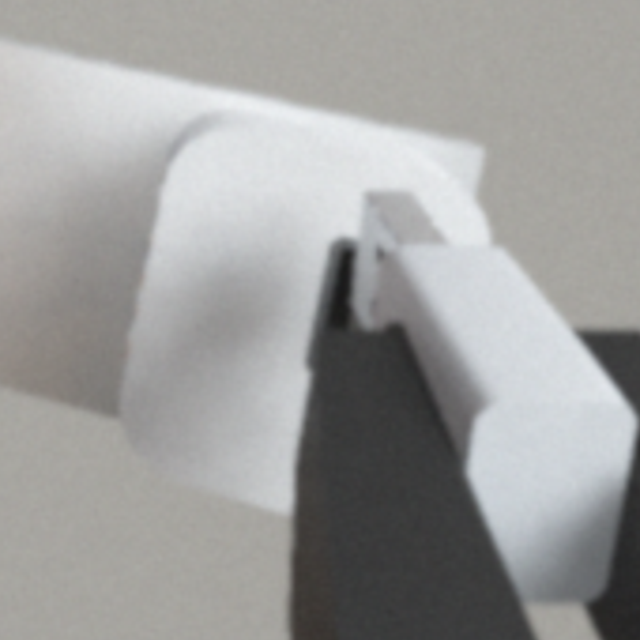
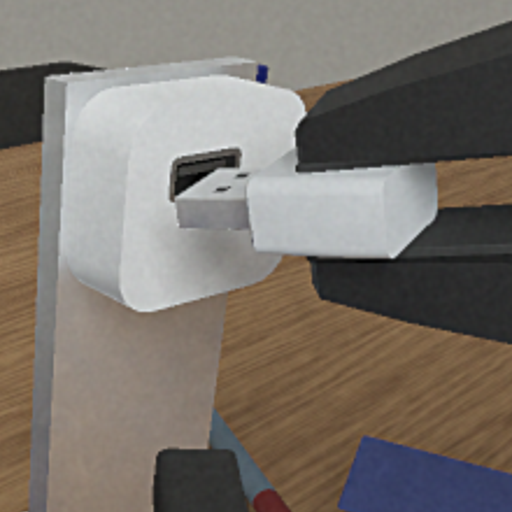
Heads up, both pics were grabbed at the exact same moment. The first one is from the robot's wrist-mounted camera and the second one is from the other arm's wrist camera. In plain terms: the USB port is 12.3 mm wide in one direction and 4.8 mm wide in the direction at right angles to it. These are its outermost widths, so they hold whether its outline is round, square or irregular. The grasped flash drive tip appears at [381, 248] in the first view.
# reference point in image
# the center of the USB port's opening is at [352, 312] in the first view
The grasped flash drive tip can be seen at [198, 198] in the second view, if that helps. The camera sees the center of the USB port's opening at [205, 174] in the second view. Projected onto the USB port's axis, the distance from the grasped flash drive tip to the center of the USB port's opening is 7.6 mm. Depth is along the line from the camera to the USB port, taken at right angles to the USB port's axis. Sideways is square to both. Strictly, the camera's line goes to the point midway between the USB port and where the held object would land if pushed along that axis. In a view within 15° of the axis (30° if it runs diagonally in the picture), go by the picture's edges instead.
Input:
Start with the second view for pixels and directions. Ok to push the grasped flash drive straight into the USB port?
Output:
Not yet. Tilt the grasped flash drive's tail end 16 degrees toward the bottom of the picture and 9 degrees toward the viewer, pivoting on its tip. Twist it 10 degrees clockwise, as seen from its tail end. Move the grasped flash drive 3 mm toward the top of the picture and 8 mm away from the viewer. Then push it straight in.
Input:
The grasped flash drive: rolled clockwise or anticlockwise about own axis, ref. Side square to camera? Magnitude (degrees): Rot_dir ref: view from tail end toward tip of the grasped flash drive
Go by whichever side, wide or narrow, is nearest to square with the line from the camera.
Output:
anticlockwise, 21 degrees
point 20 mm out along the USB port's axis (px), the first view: [392, 397]
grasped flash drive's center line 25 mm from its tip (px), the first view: [506, 450]
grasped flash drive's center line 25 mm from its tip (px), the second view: [372, 198]
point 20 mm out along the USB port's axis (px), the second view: [309, 209]
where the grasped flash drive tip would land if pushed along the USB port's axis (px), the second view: [162, 184]
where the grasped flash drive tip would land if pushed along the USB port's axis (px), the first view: [367, 226]
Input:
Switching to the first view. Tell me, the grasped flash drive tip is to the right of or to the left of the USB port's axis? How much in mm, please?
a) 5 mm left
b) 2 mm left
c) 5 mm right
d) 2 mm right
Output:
c
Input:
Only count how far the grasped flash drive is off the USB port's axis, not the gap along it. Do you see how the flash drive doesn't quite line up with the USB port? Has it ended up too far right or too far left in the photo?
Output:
It's ended up too far right.
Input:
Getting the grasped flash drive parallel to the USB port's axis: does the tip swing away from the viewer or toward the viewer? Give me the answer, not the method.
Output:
away
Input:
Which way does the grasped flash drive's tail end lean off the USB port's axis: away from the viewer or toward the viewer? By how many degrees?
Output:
away, 19 degrees
